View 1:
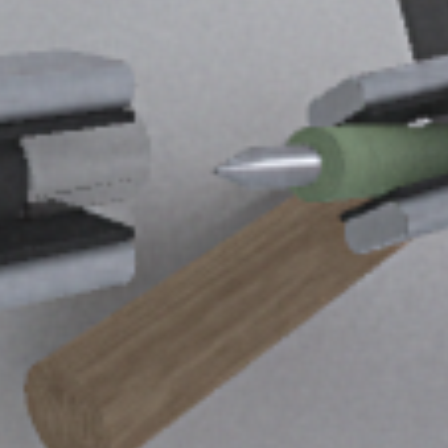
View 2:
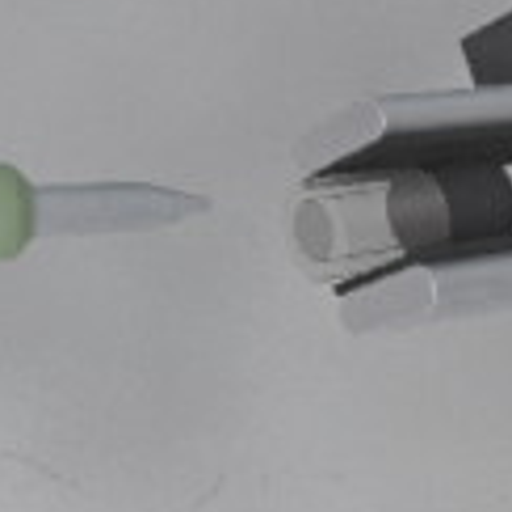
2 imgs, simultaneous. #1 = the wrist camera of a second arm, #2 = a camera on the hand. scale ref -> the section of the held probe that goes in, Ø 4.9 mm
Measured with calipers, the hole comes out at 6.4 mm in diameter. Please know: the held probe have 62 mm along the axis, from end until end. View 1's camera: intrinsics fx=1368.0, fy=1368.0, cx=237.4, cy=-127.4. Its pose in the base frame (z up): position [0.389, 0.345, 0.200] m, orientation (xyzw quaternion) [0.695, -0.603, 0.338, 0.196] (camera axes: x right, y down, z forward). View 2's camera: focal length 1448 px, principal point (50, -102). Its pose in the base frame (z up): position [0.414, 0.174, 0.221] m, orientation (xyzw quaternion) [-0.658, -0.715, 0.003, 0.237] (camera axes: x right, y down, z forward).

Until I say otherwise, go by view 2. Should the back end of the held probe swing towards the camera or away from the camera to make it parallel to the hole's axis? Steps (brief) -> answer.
If it were straight, the held probe would be seen about 56° from end-on
It's seen about 74° from end-on
Its back end leans 74 - 56 = 18° away from the camera, so its tip points towards the camera
So: Towards
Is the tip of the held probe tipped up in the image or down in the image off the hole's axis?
Down
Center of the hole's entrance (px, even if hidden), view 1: (124, 149)
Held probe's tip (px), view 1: (215, 171)
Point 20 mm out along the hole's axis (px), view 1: (269, 123)
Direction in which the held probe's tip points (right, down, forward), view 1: [-0.57, -0.14, -0.81]
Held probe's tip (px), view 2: (213, 203)
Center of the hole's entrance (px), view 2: (313, 230)
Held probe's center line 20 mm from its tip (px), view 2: (15, 211)
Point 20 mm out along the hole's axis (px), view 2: (149, 257)
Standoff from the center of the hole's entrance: 11.6 mm
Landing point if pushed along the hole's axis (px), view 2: (305, 190)
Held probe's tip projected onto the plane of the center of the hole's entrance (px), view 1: (128, 188)
